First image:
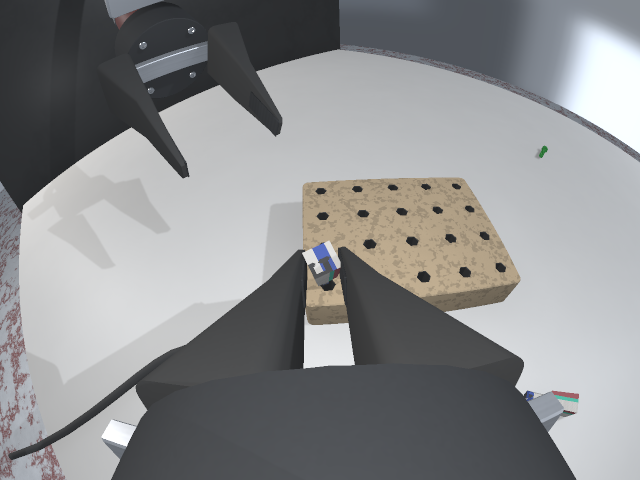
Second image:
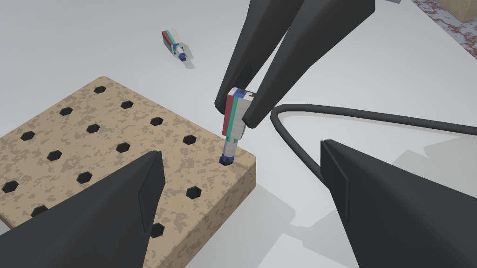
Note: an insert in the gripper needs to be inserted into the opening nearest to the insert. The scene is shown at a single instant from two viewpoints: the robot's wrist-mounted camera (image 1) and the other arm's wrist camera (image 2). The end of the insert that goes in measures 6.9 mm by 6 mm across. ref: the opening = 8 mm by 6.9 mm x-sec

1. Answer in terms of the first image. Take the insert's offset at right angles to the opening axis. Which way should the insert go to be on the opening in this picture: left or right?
right

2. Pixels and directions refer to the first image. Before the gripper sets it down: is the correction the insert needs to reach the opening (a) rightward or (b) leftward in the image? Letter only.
a

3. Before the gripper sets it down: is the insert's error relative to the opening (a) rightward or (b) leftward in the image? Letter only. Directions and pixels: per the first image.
b

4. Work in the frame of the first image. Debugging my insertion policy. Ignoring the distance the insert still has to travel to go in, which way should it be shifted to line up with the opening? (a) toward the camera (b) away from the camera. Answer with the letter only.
a

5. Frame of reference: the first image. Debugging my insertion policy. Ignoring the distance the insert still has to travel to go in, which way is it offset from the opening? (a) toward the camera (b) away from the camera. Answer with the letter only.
b

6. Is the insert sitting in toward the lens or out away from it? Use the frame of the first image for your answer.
out

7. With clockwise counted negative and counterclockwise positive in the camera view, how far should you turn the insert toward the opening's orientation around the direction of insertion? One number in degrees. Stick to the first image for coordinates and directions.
-22°

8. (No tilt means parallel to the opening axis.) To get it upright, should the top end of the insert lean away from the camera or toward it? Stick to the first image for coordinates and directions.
away

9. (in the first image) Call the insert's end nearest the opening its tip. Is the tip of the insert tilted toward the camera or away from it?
away

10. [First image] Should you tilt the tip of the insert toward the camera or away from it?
toward
